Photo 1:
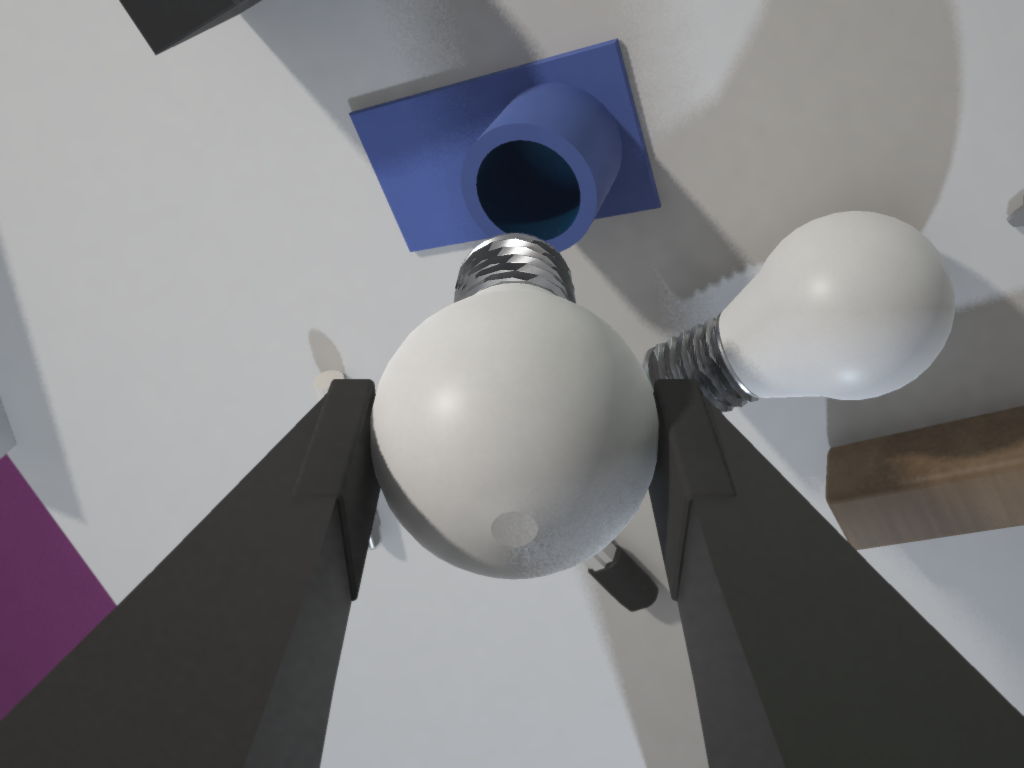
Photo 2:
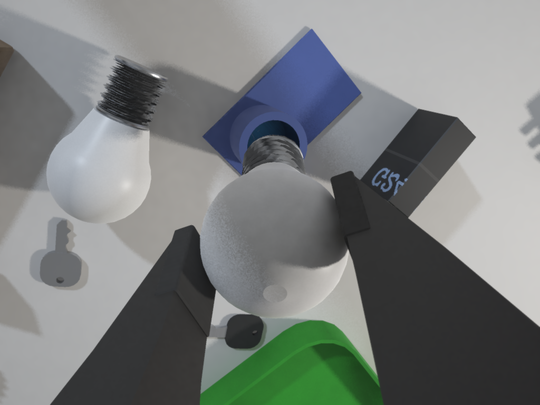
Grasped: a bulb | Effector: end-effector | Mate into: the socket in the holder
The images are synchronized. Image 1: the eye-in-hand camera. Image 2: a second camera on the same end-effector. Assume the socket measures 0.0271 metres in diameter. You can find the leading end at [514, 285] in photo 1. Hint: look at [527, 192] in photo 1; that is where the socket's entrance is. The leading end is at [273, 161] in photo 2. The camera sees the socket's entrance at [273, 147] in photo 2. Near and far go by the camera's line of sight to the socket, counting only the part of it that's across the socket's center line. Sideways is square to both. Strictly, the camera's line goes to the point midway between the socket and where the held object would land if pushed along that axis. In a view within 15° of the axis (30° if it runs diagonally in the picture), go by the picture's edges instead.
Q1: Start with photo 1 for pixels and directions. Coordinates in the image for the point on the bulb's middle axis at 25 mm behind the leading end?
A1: [514, 341]
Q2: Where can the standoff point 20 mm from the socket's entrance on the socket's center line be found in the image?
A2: [501, 230]
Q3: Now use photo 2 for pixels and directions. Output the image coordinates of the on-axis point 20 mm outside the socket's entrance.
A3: [284, 156]
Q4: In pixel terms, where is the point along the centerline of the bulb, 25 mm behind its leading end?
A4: [274, 192]
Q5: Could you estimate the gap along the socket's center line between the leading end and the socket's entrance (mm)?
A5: 34.3
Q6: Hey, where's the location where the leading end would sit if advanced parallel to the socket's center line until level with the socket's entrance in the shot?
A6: [256, 145]
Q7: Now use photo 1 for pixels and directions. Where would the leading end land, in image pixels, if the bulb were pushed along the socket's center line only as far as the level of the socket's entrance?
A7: [557, 214]
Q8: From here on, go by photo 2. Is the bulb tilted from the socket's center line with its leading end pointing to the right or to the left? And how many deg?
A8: 13.9 deg right
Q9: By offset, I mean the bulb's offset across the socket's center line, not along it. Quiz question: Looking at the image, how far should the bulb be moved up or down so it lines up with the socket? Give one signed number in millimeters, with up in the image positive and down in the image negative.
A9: -1.3 mm
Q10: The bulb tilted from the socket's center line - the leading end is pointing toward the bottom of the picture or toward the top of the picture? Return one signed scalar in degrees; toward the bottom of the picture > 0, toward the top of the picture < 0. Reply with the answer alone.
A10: -13.2
